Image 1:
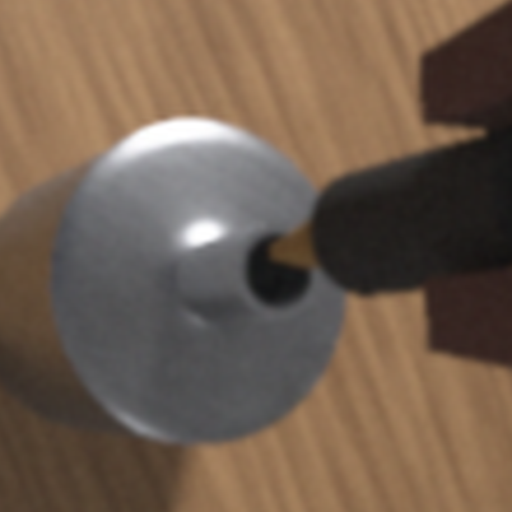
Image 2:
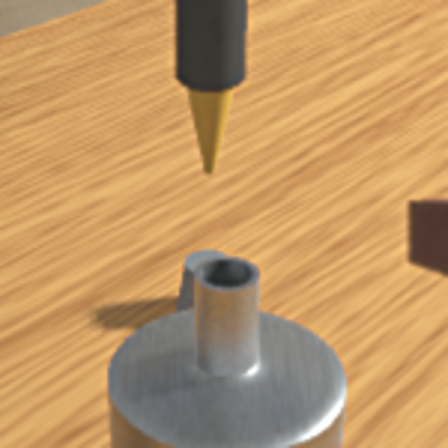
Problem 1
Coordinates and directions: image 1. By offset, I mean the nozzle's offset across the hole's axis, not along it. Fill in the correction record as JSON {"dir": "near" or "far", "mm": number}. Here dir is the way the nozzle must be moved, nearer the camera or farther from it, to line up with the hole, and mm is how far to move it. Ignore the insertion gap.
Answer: {"dir": "far", "mm": 9.7}

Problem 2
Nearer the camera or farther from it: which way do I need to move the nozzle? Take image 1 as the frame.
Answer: Farther from it.

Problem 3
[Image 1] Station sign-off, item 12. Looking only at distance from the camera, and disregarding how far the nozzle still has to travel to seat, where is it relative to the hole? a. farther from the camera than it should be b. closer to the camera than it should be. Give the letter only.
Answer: b

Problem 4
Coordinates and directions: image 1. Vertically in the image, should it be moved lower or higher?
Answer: Lower

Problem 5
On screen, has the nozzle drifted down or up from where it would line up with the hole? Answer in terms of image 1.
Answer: Up
